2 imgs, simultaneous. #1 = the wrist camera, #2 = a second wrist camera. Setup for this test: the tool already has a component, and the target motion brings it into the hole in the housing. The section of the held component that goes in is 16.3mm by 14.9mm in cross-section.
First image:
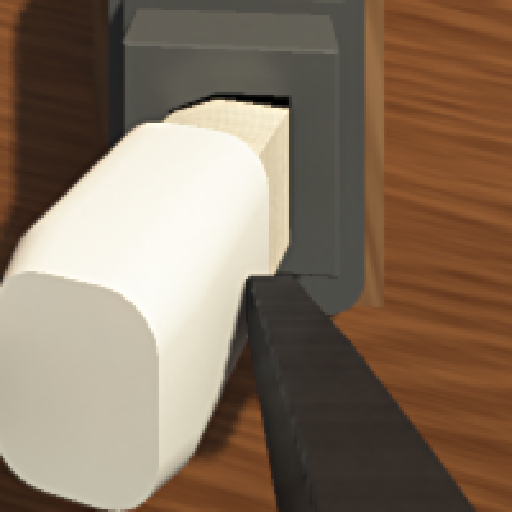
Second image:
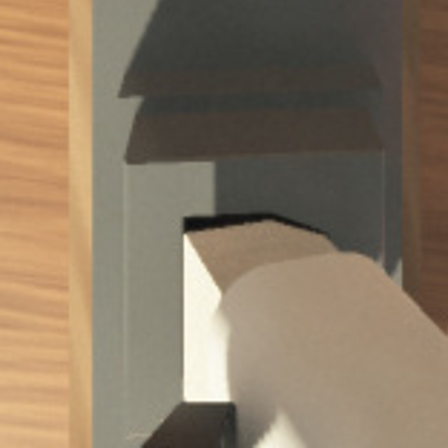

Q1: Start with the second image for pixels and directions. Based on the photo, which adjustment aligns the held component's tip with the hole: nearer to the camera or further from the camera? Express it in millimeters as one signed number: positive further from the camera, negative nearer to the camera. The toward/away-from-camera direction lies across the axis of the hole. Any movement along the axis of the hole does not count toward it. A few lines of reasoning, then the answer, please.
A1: The second image: tip at (255, 301), hole at (256, 292)
The first image: tip at (230, 165), hole at (229, 159)
Let g be the gap along the axis, d the offset away from the second image's camera, and s the offset to the right in the second image
s ≈ -0.1 mm
In the second image it looks 0.8 mm out along the axis: 0.4 g + 0.91 d = 0.8
In the first image it looks 0.7 mm out along the axis: 0.38 g - 0.92 d + 0.12 s = 0.7
Solving: g = 1.9 mm, d = 0.0 mm
=> 0.0
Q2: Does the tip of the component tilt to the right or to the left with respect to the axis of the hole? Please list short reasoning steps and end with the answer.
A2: Tip at (255, 301)
20 mm back along its center line: (319, 397)
If it were straight, that would be at (261, 405)
The difference has a component of 58.4 px to the right
At about 11.6 px/mm, that's 58.4 / 11.6 = 5.0 mm
Its tail end leans asin(5.0 / 20) = 14° that way, so its tip points to the left
=> Left
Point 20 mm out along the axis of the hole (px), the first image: (224, 236)
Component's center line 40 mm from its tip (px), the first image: (101, 346)
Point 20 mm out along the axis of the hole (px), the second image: (262, 393)
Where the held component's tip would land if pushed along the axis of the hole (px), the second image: (255, 293)
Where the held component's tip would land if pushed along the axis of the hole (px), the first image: (230, 159)
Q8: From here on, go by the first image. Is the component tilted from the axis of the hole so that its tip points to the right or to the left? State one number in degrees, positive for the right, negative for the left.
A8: 15
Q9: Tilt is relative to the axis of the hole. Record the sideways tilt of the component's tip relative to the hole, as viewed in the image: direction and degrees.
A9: Right, 15°
